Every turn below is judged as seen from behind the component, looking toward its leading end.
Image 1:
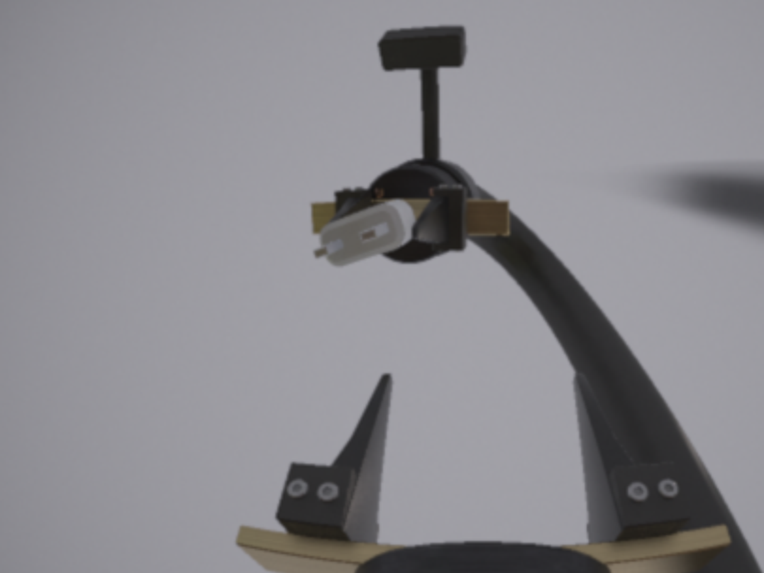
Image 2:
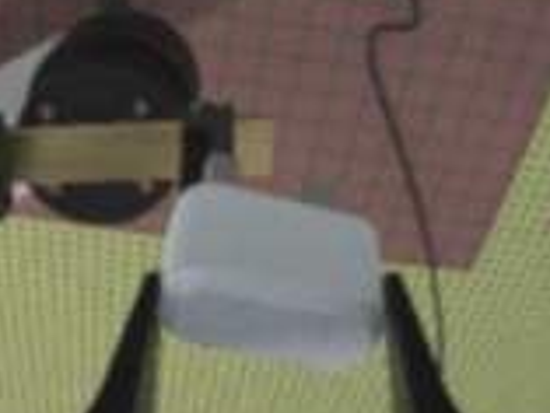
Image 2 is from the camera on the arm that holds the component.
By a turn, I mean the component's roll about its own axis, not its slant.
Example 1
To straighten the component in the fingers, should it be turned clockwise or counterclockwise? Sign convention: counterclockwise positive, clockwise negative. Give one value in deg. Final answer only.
17.8
